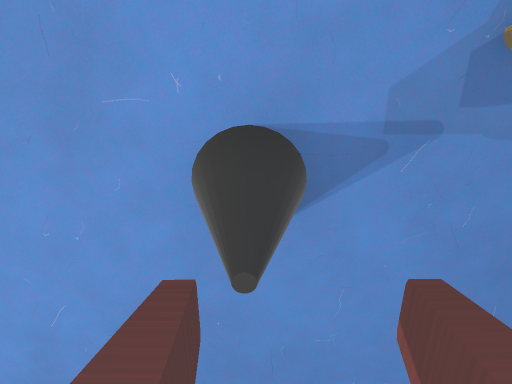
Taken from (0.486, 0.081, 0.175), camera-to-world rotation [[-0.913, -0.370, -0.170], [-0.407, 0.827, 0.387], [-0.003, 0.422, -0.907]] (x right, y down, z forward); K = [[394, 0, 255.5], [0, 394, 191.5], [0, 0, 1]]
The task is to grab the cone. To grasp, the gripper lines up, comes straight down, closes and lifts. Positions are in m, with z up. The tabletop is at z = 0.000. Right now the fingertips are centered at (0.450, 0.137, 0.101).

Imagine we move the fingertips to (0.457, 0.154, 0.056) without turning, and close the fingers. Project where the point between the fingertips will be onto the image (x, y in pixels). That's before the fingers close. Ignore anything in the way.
(248, 249)

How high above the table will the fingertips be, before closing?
0.056 m

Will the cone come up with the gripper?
Yes

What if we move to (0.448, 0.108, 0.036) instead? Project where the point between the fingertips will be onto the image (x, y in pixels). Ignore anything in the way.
(322, 129)
